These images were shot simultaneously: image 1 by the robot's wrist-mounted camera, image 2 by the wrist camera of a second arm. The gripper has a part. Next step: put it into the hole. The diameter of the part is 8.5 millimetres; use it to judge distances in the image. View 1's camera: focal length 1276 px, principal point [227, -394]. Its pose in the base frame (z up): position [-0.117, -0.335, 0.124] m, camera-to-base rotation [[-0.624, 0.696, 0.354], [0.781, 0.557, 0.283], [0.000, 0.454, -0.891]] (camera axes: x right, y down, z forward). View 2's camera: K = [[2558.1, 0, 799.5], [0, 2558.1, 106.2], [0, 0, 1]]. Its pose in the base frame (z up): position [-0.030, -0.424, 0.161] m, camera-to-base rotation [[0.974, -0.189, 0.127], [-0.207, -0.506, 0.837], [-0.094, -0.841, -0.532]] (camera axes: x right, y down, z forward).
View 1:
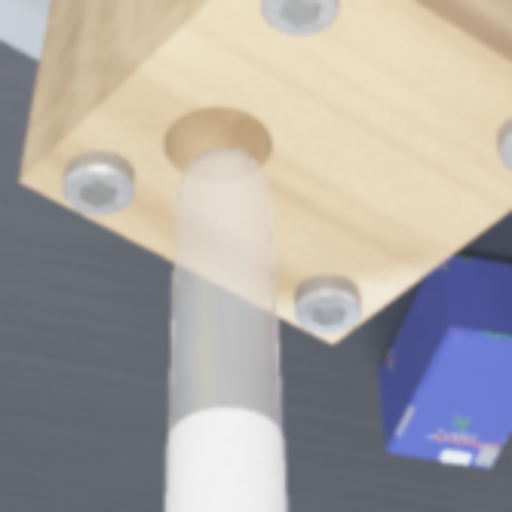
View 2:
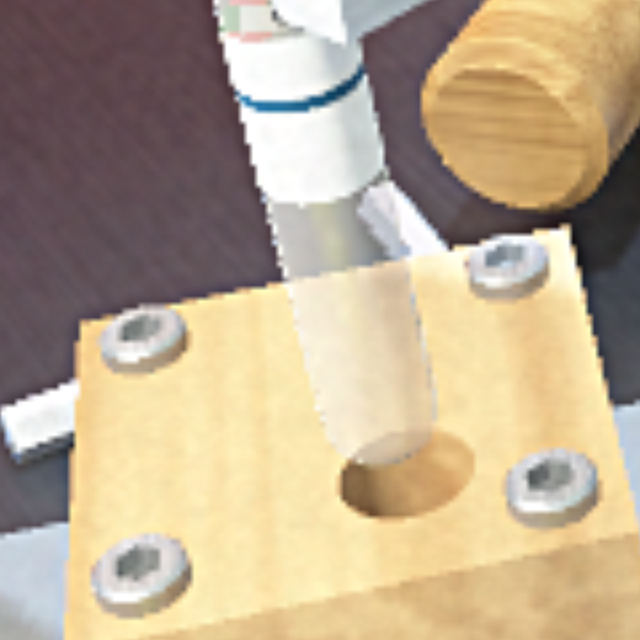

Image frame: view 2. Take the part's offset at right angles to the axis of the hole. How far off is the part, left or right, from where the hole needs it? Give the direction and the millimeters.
0.9 mm left
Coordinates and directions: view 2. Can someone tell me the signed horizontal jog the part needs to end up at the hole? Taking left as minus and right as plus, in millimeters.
+0.9 mm
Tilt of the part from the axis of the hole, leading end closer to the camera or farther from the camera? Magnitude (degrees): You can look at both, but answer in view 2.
0°
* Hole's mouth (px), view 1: [218, 145]
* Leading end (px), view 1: [223, 160]
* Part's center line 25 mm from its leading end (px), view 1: [225, 442]
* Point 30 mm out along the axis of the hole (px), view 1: [215, 486]
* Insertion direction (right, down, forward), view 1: [0.00, -0.45, 0.89]
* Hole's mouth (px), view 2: [406, 473]
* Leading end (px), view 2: [389, 451]
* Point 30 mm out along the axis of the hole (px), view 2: [329, 134]
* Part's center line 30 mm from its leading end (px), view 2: [307, 107]
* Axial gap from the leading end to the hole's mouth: 2.3 mm
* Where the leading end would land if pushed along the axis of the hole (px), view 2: [395, 475]
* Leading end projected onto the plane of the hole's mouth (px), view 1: [223, 140]
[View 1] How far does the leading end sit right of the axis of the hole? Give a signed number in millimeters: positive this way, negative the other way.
0.5
